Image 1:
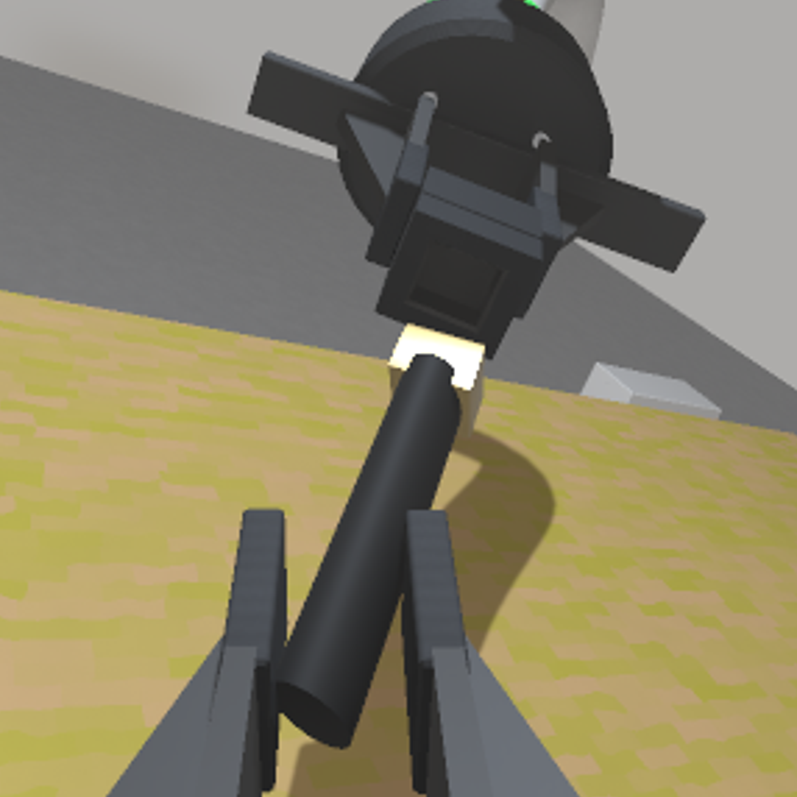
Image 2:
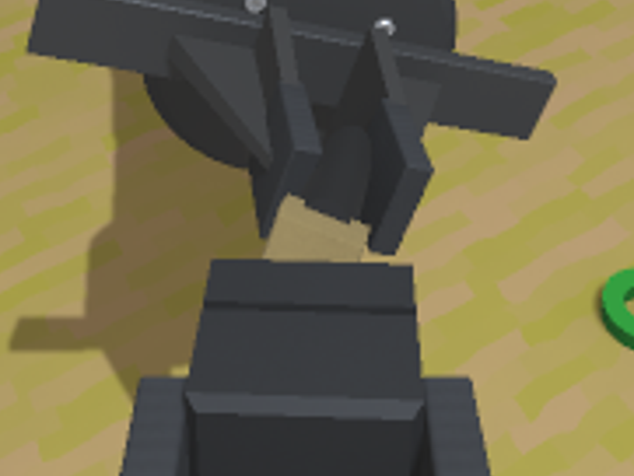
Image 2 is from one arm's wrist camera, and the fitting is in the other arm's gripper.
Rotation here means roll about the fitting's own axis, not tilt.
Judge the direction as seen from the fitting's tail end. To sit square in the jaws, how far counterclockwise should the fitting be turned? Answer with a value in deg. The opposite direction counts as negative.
-6

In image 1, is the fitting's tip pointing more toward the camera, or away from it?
away
